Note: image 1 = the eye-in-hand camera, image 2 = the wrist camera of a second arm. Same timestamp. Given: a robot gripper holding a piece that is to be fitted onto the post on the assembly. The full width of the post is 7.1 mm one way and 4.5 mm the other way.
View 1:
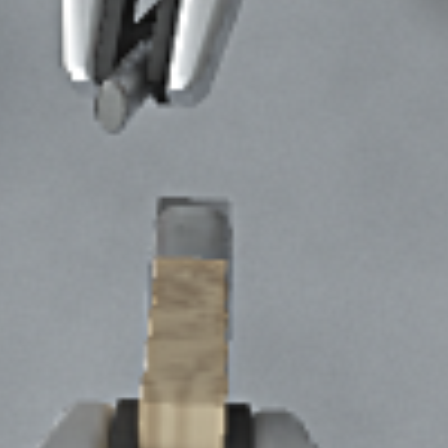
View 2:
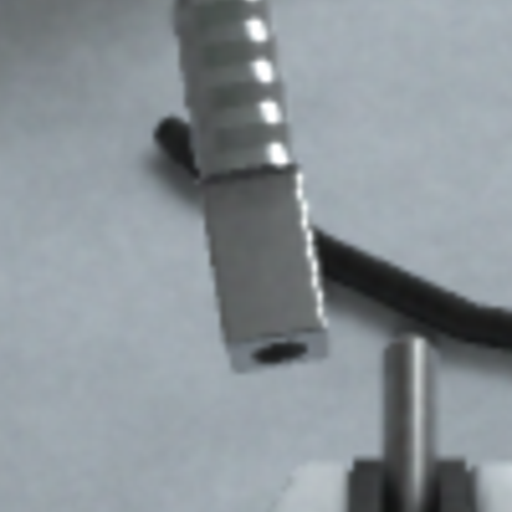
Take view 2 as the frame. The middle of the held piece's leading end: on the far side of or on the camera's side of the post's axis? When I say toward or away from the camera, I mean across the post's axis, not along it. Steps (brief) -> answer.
View 2: leading end at (279, 352), post at (409, 346)
View 1: leading end at (192, 243), post at (111, 108)
Let g be the gap along the axis, d the offset away from view 2's camera, and s the offset to the right in view 2
s ≈ -11.1 mm
In view 2 it looks -0.5 mm out along the axis: 0.95 g - 0.3 d - 0.01 s = -0.5
In view 1 it looks 6.2 mm out along the axis: 0.36 g + 0.73 d + 0.58 s = 6.2
Solving: g = 4.2 mm, d = 15.3 mm
Final answer: far side
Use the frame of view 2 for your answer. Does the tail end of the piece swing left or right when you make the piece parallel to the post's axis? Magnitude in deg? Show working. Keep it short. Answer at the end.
Leading end at (279, 352)
30 mm back along its center line: (227, 41)
If it were straight, that would be at (285, 45)
The difference has a component of 57.2 px left
At about 10.78 px/mm, that's 57.2 / 10.78 = 5.3 mm
Its tail end leans asin(5.3 / 30) = 10° that way, so its leading end points right
Final answer: right, 10 degrees
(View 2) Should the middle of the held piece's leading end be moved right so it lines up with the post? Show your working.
Leading end at (279, 352), post at (409, 346)
Gap along the axis ≈ 4.1 mm
Pushed straight on, it lands at (278, 396)
Its miss has a component of 130.0 px left
Scale that way ≈ 11.73 px/mm
Offset = 130.0 / 11.73 = 11.1 mm
Final answer: yes
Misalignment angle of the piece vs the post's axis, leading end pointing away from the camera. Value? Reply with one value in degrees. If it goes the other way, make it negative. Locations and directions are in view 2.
4
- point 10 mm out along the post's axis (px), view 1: (91, 131)
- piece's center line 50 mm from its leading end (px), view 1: (184, 392)
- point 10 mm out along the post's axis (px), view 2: (409, 231)
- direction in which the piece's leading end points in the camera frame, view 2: [0.17, 0.96, -0.22]
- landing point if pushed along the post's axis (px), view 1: (198, 232)
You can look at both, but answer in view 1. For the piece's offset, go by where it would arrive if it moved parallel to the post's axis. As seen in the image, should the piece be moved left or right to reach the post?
Left
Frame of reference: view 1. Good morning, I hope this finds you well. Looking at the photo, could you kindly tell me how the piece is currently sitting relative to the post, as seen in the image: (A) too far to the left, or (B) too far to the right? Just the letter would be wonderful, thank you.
B
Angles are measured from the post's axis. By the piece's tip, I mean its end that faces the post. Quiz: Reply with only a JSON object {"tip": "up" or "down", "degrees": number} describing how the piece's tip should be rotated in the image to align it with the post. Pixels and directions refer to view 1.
{"tip": "up", "degrees": 4}
